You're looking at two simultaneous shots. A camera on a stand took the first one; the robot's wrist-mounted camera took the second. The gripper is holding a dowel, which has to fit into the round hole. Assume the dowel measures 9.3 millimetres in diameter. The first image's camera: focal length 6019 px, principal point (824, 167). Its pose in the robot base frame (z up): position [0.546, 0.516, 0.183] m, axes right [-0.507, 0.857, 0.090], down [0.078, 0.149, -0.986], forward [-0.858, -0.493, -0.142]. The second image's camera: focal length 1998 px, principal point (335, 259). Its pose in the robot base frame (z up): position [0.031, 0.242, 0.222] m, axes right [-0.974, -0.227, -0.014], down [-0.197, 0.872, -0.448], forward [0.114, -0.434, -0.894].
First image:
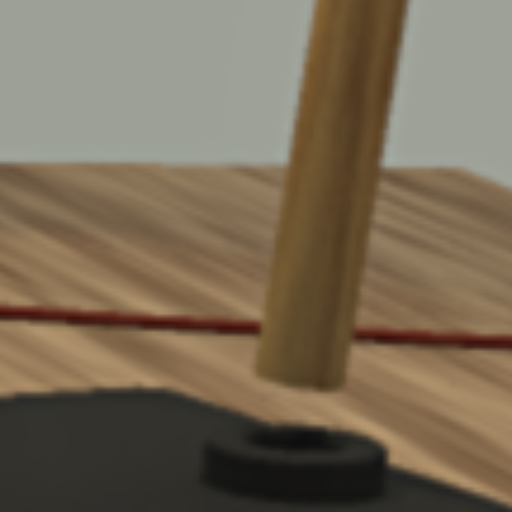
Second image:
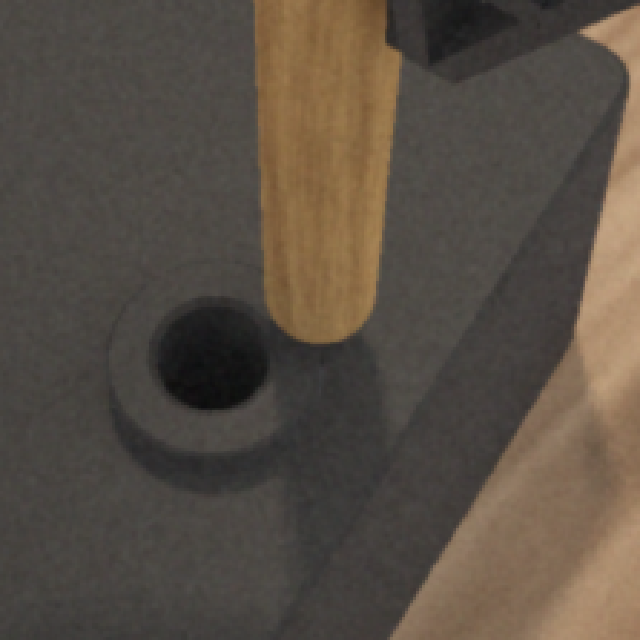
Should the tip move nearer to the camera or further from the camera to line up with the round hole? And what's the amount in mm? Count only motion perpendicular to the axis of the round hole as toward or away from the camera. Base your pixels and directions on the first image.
nearer, 10.0 mm

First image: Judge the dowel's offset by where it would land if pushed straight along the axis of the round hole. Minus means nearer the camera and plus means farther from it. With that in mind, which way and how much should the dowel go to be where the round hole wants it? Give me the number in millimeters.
-10.0 mm

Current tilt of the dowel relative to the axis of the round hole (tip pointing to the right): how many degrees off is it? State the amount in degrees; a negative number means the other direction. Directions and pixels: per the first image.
-5

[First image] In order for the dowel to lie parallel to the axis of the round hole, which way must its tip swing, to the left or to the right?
right
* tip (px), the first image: (298, 380)
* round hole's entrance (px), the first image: (296, 441)
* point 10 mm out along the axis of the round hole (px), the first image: (304, 342)
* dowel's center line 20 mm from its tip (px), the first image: (331, 186)
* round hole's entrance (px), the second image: (213, 354)
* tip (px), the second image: (320, 291)
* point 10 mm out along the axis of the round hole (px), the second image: (204, 304)
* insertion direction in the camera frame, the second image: [0.01, 0.45, 0.89]
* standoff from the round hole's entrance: 4.2 mm
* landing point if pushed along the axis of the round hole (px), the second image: (321, 312)
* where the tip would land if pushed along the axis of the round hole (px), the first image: (295, 421)

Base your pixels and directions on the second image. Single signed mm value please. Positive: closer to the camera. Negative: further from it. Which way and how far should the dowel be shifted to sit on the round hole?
2.9
